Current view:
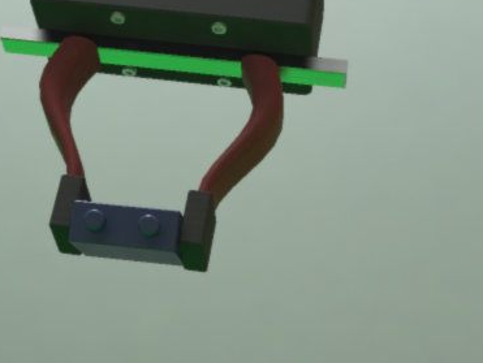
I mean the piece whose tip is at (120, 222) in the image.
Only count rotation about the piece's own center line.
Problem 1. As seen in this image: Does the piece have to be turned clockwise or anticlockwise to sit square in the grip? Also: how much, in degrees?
Clockwise, 1.7°
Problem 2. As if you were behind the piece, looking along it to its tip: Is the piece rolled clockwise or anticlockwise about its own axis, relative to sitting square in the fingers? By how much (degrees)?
Clockwise, 1.7°
